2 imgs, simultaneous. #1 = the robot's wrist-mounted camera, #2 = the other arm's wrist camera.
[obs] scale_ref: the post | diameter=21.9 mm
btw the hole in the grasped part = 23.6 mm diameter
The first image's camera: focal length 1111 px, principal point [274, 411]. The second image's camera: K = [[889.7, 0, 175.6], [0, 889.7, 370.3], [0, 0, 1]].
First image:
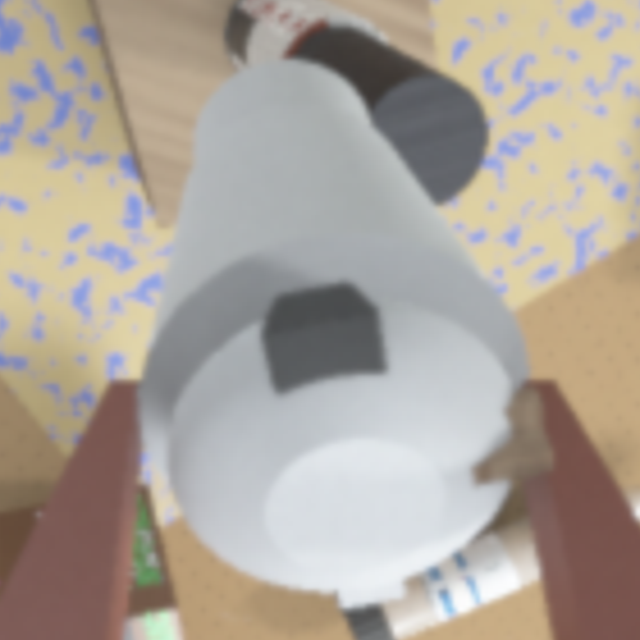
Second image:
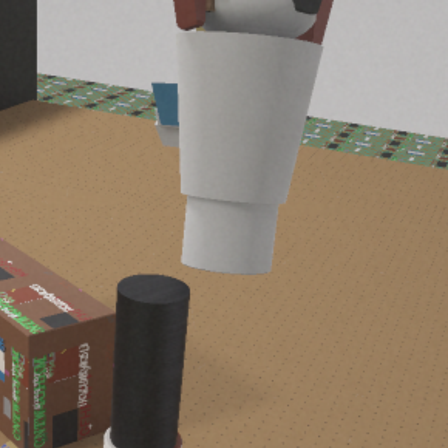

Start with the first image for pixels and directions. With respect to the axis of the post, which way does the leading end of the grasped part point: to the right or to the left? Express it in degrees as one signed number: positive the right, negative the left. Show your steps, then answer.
Leading end at [282, 147]
50 mm back along its center line: [318, 327]
If it were straight, that would be at [380, 253]
The difference has a component of 56.1 px to the left
At about 8.24 px/mm, that's 56.1 / 8.24 = 6.8 mm
Its rear end leans asin(6.8 / 50) = 8° that way, so its leading end points to the right
So: +8
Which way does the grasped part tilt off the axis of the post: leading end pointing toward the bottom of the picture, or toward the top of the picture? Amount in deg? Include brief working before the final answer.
Leading end at [282, 147]
50 mm back along its center line: [318, 327]
If it were straight, that would be at [380, 253]
The difference has a component of 72.6 px toward the bottom of the picture
At about 7.99 px/mm, that's 72.6 / 7.99 = 9.1 mm
Its rear end leans asin(9.1 / 50) = 10° that way, so its leading end points toward the top of the picture
So: 10° up
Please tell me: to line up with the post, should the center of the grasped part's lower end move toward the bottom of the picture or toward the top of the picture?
Down
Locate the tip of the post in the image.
[425, 144]
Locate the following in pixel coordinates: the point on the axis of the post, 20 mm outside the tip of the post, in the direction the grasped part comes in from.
[471, 177]
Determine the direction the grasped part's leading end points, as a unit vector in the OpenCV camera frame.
[-0.08, -0.62, 0.78]
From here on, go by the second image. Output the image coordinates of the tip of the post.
[153, 288]
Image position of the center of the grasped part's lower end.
[226, 266]
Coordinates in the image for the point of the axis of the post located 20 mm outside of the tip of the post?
[158, 224]
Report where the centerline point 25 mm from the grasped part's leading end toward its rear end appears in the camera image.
[234, 184]
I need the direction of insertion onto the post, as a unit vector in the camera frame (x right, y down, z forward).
[-0.08, 0.87, 0.48]
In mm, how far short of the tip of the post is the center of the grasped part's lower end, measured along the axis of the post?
3.7 mm
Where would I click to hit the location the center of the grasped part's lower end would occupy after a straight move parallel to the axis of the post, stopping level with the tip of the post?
[224, 277]
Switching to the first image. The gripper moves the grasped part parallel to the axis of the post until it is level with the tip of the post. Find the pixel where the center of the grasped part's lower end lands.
[277, 141]
